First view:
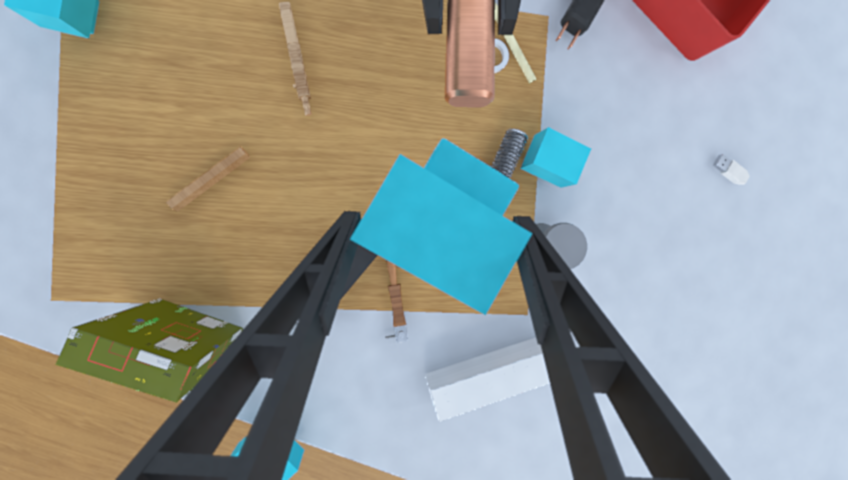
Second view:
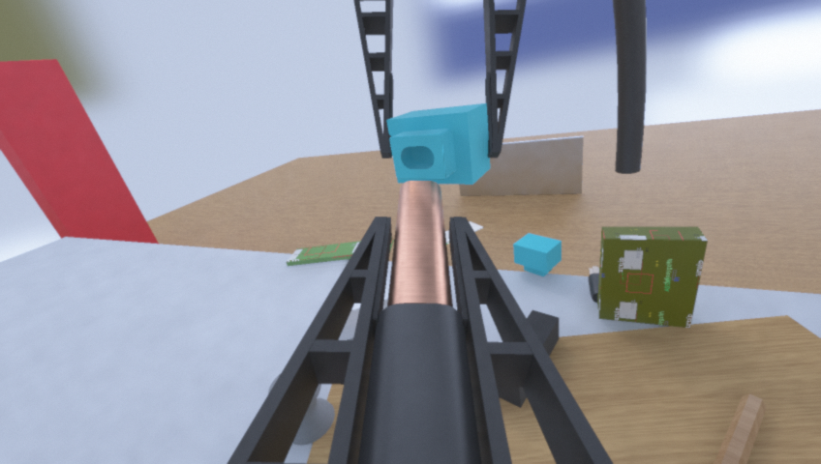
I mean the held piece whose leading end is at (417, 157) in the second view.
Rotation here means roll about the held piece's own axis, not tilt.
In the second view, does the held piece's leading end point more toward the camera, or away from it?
toward
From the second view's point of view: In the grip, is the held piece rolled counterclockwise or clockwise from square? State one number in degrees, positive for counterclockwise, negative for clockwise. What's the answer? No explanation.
9
